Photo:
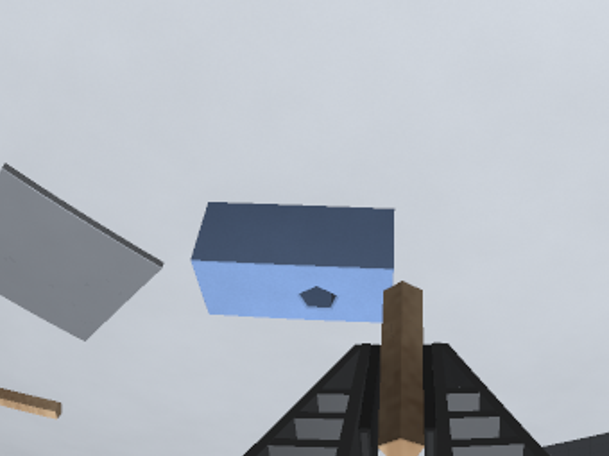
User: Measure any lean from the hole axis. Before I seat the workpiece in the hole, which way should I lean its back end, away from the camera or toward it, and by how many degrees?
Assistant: Away from the camera, by 5 degrees.
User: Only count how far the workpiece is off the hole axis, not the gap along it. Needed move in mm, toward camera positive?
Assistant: -10.0 mm
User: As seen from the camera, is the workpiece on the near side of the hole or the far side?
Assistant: near
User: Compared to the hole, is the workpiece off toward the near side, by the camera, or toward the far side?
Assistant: Toward the near side, 10.0 mm.
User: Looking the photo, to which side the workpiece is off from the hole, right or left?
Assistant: Right
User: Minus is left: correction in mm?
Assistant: -23.6 mm
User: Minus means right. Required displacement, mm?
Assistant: 23.6 mm
